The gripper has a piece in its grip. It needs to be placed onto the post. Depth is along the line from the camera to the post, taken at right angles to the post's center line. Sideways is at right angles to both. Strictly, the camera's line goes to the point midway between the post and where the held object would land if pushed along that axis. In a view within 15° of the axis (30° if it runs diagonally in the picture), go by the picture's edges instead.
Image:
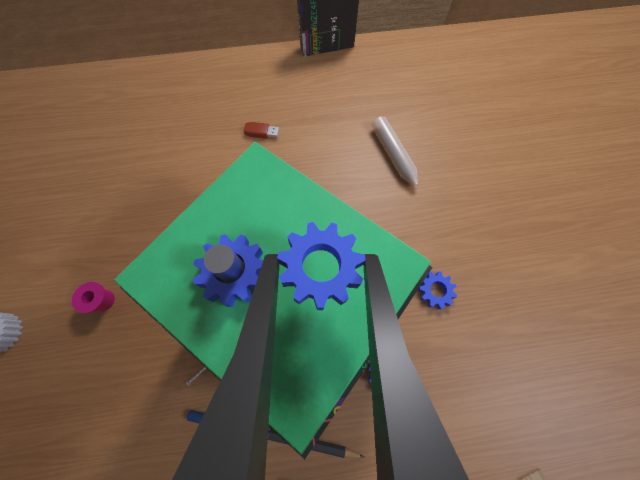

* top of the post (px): [218, 258]
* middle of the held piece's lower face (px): [320, 267]
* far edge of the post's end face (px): [212, 246]
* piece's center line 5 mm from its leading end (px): [321, 264]
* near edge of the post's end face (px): [225, 270]
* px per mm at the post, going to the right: 2.4
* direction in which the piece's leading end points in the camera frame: [-0.04, 0.34, 0.94]
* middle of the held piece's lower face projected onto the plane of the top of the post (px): [320, 269]
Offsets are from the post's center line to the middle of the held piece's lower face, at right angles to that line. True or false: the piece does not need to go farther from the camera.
False
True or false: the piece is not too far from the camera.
True
